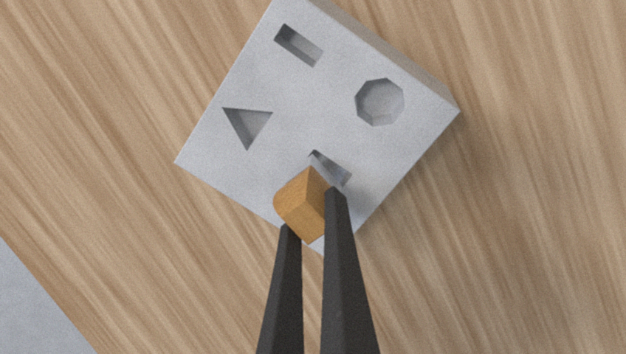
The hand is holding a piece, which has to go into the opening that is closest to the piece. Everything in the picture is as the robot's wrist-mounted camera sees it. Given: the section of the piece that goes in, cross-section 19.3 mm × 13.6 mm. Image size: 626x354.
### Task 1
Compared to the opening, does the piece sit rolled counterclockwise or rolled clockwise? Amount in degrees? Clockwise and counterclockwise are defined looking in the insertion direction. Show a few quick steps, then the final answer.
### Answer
Across its tip, its midline runs from (305, 162) to (326, 185)
Matched to the opening, that would run from (303, 165) to (329, 182)
So it's rolled about 15° clockwise
Final answer: 15° clockwise

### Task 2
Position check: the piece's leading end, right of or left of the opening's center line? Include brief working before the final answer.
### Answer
Tip at (316, 174), opening at (323, 174)
Gap along the axis ≈ 4.7 mm
Pushed straight in, it lands at (317, 169)
Its miss has a component of 7.4 px left
Scale that way ≈ 2.24 px/mm
Offset = 7.4 / 2.24 = 3.3 mm
Final answer: Left

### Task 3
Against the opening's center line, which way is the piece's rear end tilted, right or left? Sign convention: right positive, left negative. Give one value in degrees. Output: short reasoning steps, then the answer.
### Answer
Tip at (316, 174)
30 mm back along its center line: (309, 206)
If it were straight, that would be at (309, 206)
The difference has a component of 0.0 px left
At about 2.6 px/mm, that's 0.0 / 2.6 = 0.0 mm
Its rear end leans asin(0.0 / 30) = 0° that way
Final answer: 0

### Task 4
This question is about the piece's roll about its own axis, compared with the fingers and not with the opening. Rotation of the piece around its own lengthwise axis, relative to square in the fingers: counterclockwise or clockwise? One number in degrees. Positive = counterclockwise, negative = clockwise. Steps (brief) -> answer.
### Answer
Across its tip, its midline runs from (305, 162) to (326, 185)
Square in the fingers, that would run from (305, 163) to (327, 184)
So it's rolled about 2° clockwise
Final answer: -2
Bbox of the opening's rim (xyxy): [294, 148, 353, 199]
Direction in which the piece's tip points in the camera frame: [0.09, -0.43, 0.90]
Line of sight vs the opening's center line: 25°
